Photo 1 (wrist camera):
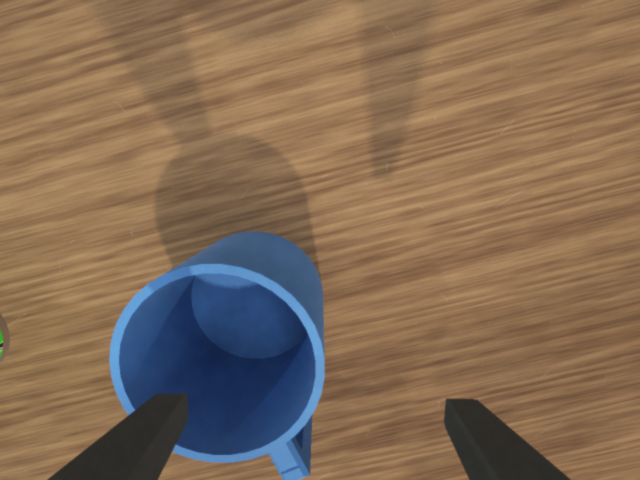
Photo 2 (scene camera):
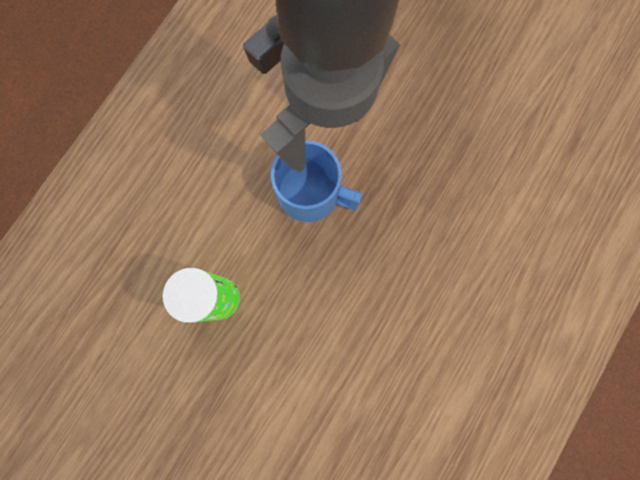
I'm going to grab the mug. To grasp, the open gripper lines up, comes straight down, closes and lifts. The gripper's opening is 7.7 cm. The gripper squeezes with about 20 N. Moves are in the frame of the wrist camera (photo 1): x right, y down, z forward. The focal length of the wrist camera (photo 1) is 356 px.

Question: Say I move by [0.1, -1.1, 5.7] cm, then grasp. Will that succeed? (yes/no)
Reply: yes
